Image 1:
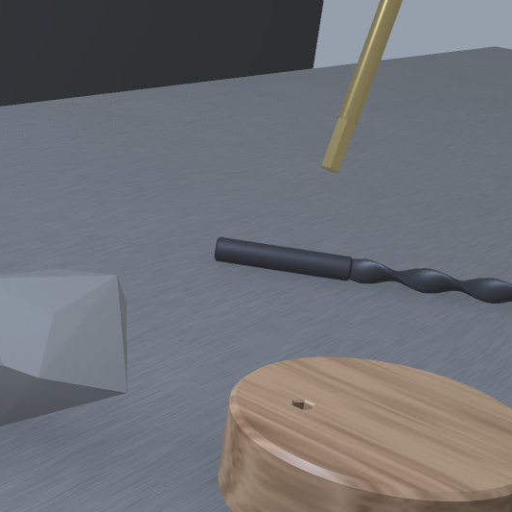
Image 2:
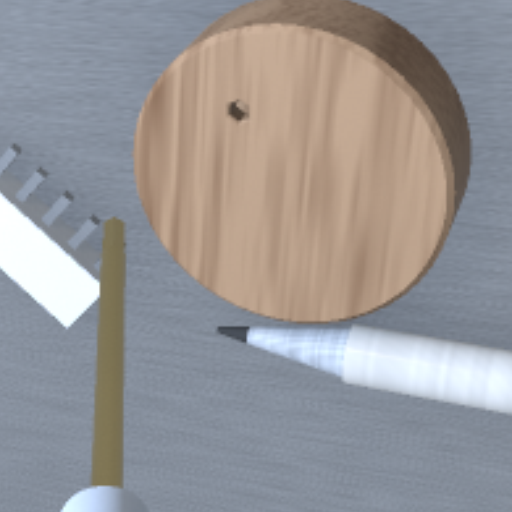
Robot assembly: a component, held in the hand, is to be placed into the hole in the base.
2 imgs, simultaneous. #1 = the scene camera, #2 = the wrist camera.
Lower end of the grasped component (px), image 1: [329, 170]
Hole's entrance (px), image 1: [303, 404]
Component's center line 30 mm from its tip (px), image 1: [384, 20]
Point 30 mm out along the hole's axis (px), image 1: [326, 269]
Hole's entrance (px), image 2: [239, 112]
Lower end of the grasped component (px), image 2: [114, 226]
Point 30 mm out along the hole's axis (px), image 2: [187, 177]
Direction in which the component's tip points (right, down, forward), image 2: [0.01, -0.50, 0.87]
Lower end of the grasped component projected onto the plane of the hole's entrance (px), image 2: [212, 109]
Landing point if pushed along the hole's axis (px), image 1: [289, 411]
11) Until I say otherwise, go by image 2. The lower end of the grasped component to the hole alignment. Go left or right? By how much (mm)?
Right, 5.5 mm
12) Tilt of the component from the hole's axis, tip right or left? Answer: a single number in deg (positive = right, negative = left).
-21
